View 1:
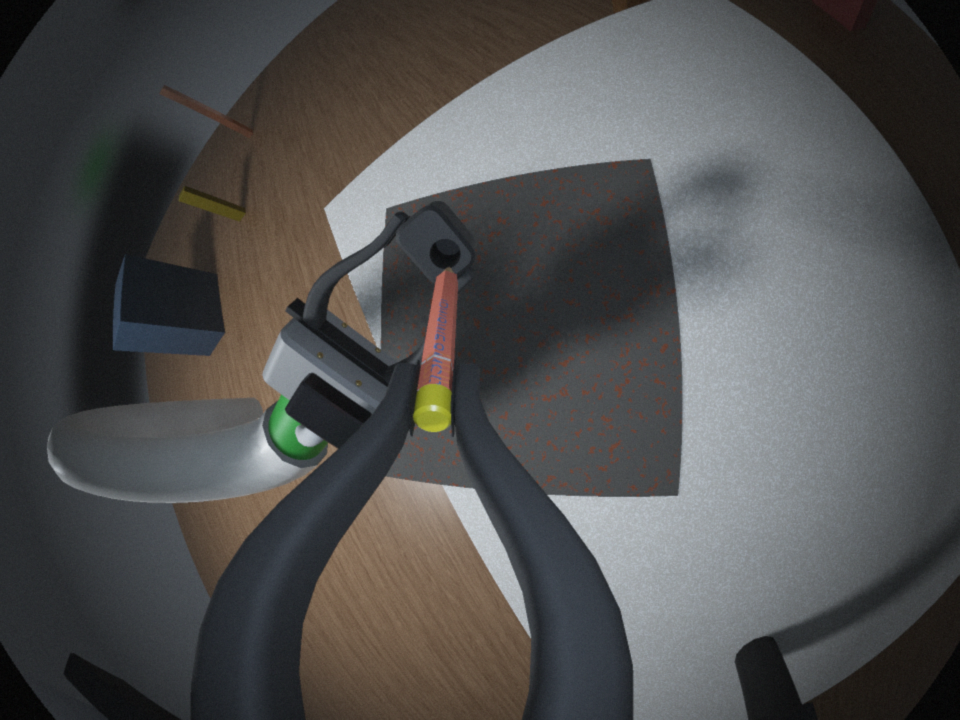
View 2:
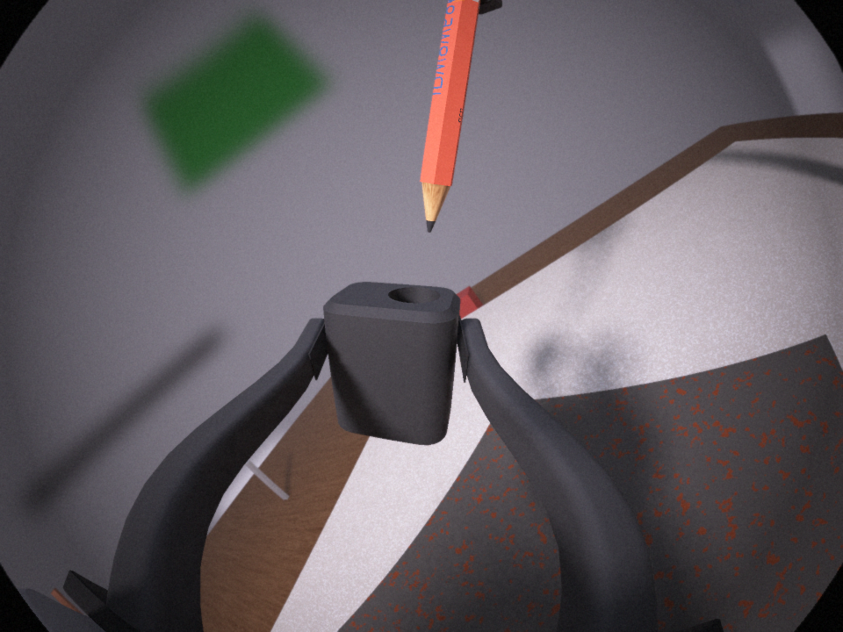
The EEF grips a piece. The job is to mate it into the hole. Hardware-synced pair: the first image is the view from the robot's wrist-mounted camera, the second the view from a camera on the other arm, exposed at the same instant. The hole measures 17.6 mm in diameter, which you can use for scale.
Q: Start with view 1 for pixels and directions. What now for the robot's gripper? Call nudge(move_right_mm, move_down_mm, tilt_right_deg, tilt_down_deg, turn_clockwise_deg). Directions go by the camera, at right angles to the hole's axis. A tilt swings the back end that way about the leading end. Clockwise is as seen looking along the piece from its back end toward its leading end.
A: nudge(-3.5, -2.6, 0, -9, 0)
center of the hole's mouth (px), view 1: [445, 254]
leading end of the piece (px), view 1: [449, 267]
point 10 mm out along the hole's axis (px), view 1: [443, 257]
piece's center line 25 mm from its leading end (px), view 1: [446, 289]
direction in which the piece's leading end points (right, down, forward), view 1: [-0.03, -0.62, 0.78]
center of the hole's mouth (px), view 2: [414, 294]
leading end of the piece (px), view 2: [429, 232]
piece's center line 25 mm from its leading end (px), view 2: [440, 155]
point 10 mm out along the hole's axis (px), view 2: [414, 265]
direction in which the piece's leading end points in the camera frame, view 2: [-0.13, 0.87, 0.47]
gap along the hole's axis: 21.0 mm
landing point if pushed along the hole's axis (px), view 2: [427, 294]
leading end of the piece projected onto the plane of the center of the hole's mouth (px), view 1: [451, 258]
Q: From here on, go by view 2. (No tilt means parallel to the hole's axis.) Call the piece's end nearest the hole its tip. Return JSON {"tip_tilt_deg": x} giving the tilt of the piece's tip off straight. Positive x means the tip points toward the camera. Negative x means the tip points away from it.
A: {"tip_tilt_deg": -7}
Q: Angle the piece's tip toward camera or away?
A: toward
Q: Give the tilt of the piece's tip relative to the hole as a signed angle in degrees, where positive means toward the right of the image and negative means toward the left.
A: -6°
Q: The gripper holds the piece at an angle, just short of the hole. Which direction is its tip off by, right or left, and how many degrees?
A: Left, 6 degrees
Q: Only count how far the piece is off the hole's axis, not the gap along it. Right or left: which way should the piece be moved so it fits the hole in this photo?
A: left
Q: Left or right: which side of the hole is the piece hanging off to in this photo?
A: right
